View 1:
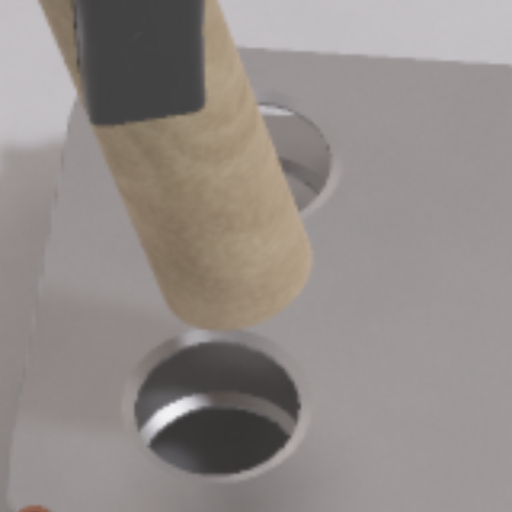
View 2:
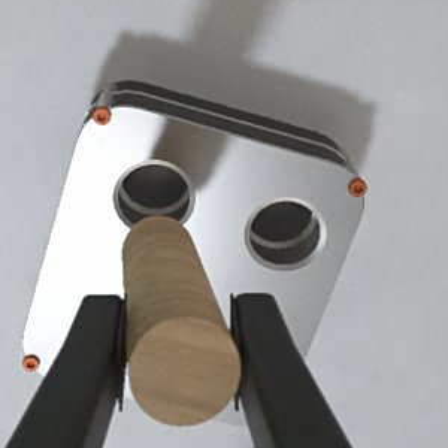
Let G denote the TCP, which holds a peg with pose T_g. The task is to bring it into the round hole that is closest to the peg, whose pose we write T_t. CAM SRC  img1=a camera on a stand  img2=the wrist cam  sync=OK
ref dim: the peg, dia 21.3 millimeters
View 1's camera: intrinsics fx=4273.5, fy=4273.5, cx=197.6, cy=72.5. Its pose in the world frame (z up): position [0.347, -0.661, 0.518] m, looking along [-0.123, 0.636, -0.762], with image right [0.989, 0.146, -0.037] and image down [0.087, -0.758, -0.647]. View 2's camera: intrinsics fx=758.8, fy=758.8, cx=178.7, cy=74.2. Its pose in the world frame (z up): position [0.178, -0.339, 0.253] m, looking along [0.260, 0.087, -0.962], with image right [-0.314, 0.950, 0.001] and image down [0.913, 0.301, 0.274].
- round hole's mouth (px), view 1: (217, 404)
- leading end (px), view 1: (236, 270)
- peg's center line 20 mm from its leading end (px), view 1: (198, 174)
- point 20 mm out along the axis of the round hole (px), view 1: (212, 318)
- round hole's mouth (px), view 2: (153, 198)
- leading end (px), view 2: (158, 252)
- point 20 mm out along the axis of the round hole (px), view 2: (151, 227)
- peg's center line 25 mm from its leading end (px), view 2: (164, 281)
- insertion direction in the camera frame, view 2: [0.00, -0.27, 0.96]
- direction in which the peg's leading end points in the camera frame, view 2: [-0.09, -0.06, 0.99]
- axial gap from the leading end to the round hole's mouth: 27.4 mm
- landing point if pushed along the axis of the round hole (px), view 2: (160, 209)
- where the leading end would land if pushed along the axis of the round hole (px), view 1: (242, 388)

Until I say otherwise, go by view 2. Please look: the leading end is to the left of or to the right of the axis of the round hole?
right

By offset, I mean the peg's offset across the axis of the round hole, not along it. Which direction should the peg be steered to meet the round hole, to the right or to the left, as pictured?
It should be steered to the left.

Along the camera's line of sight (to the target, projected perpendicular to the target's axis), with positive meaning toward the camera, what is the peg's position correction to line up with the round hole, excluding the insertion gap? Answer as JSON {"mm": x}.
{"mm": 3.8}

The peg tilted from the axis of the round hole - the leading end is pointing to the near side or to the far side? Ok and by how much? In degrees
12.5 degrees to the far side

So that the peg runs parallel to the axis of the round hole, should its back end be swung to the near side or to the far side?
far side
